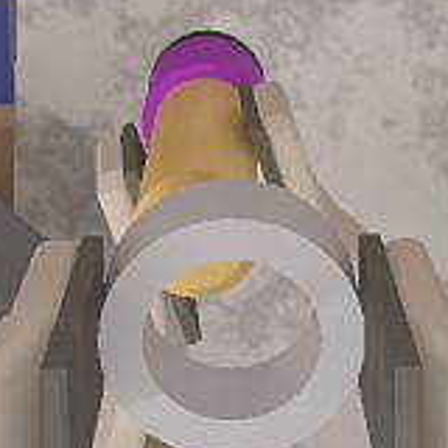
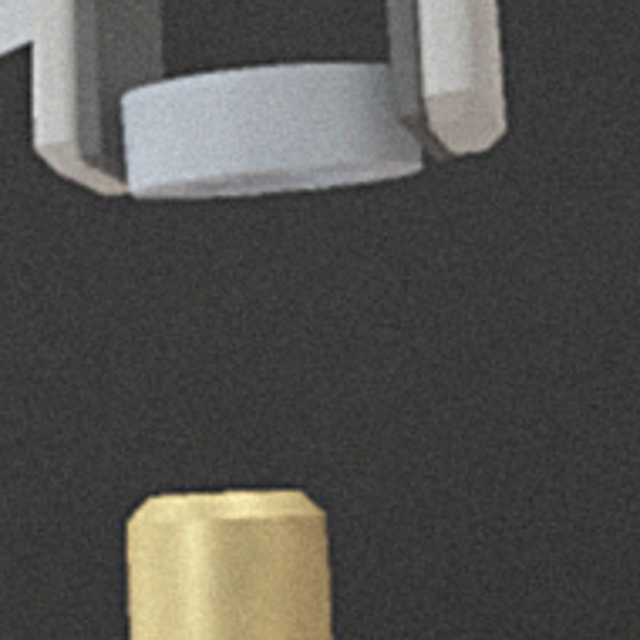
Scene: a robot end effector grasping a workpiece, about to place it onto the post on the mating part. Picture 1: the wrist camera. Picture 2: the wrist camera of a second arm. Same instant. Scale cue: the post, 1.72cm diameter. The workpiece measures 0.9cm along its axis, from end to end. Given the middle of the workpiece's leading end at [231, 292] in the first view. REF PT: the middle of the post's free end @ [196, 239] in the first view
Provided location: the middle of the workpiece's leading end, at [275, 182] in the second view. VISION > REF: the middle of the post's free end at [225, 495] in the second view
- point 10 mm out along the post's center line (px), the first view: [194, 269]
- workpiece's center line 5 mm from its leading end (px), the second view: [270, 129]
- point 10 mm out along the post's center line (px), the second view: [220, 381]
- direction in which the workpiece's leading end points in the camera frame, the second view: [0.09, 1.00, -0.01]
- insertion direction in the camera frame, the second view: [0.04, 0.99, -0.17]
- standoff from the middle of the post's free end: 28.5 mm
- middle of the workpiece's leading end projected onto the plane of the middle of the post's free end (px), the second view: [290, 493]
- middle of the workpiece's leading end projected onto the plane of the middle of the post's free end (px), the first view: [231, 203]

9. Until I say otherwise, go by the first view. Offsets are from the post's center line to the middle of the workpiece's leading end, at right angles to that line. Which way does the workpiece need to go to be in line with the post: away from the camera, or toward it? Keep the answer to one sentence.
It needs to go away from the camera.

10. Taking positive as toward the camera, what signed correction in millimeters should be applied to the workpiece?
-5.0 mm

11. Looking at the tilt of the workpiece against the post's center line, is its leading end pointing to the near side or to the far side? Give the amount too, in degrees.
near side, 9°

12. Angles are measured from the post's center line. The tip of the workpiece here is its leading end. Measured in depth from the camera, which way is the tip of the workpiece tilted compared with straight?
Toward the camera

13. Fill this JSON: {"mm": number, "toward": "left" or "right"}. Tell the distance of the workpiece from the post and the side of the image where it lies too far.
{"mm": 4.3, "toward": "right"}

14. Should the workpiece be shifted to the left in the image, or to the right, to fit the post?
It should be shifted to the left.
